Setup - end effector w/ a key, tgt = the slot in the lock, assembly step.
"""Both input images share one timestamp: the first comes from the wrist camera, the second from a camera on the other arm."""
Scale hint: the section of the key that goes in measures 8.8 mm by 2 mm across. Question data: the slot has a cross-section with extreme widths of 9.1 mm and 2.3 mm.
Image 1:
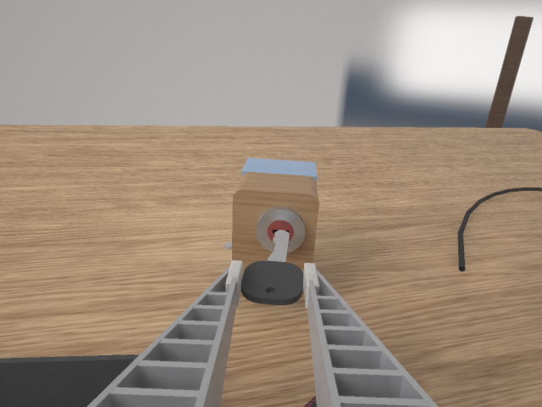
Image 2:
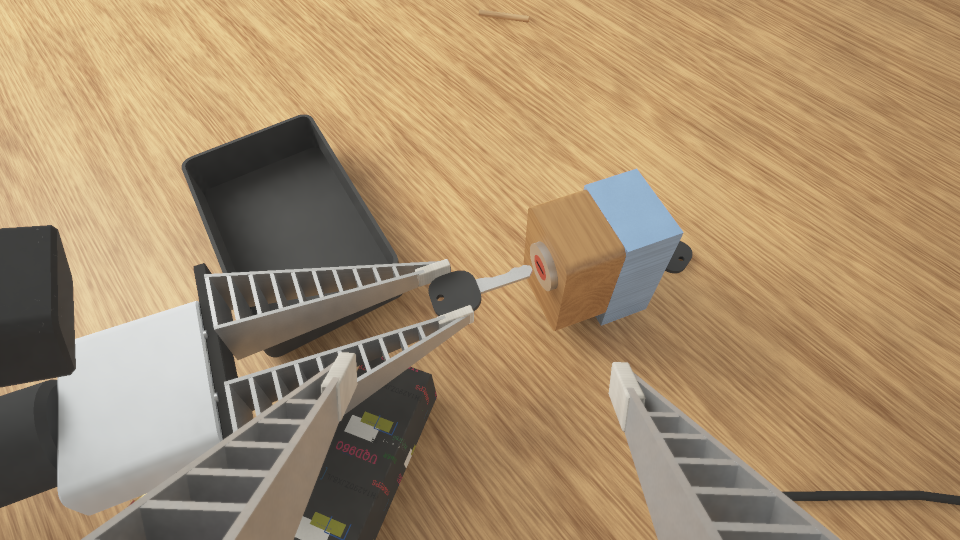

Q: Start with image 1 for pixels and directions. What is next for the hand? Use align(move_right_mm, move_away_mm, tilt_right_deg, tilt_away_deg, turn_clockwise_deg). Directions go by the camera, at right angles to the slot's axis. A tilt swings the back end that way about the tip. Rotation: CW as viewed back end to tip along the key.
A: align(-0.6, 3.1, 2, -3, 2)
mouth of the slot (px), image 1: [280, 232]
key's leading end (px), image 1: [281, 231]
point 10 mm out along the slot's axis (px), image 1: [279, 240]
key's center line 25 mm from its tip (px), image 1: [277, 257]
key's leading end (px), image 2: [531, 268]
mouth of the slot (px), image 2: [540, 267]
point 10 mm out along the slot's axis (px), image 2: [523, 273]
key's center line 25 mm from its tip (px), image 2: [487, 283]
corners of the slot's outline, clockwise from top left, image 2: [536, 260], [543, 273], [543, 275], [536, 262]
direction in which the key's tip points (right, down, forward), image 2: [0.94, -0.31, 0.11]
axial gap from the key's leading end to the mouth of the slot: 5.6 mm
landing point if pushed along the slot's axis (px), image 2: [541, 265]
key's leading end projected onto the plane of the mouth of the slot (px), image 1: [282, 227]
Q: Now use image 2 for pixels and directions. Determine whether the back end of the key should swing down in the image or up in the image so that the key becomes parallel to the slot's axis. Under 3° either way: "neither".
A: neither
